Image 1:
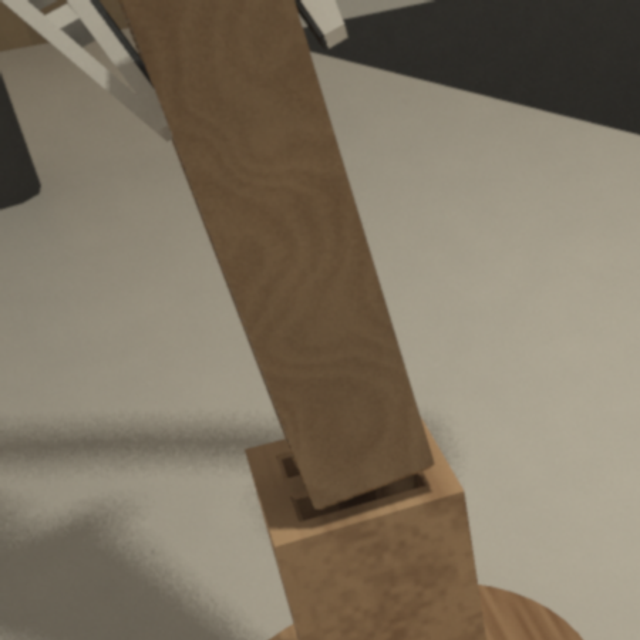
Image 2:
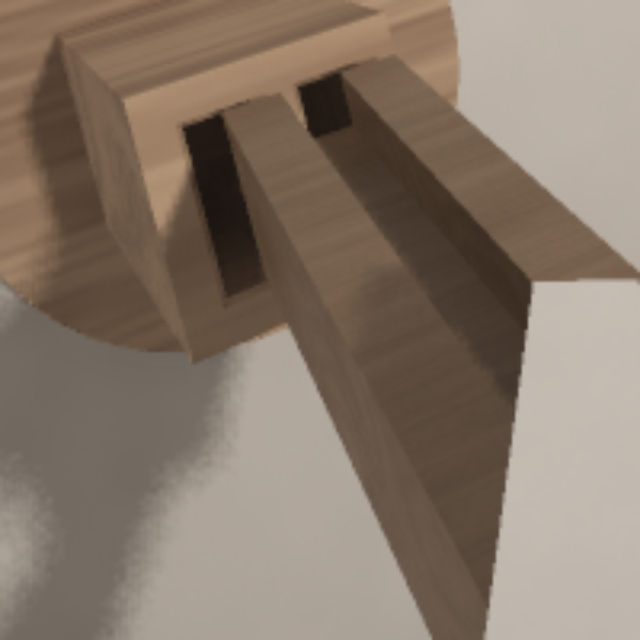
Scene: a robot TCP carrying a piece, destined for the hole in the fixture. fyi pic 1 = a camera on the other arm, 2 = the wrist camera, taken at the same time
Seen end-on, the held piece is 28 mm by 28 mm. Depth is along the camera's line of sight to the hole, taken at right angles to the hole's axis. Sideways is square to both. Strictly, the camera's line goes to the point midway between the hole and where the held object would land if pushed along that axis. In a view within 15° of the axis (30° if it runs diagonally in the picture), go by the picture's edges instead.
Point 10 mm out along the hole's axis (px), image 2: (312, 196)
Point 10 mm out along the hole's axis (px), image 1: (344, 435)
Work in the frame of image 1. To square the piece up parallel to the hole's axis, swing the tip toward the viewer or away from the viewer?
Away
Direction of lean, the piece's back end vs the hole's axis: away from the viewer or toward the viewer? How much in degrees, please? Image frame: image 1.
Away, 6 degrees
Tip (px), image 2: (328, 160)
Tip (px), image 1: (363, 465)
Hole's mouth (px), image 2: (292, 181)
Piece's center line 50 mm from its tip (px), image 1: (297, 273)
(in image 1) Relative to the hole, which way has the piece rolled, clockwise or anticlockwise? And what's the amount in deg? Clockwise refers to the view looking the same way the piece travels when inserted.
Anticlockwise, 1 degree
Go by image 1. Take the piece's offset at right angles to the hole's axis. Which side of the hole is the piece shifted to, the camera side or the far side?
The camera side, 5.1 mm.
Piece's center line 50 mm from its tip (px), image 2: (428, 299)
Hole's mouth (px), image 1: (351, 469)
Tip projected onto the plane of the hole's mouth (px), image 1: (366, 478)
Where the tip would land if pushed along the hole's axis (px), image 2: (320, 155)
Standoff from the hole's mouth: 3.9 mm
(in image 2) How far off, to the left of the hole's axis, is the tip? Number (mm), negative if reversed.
-4.7
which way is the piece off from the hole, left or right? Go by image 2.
right
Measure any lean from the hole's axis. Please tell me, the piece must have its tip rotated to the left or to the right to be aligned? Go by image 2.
To the left.
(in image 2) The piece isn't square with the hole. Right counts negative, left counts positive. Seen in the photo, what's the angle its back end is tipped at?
5°
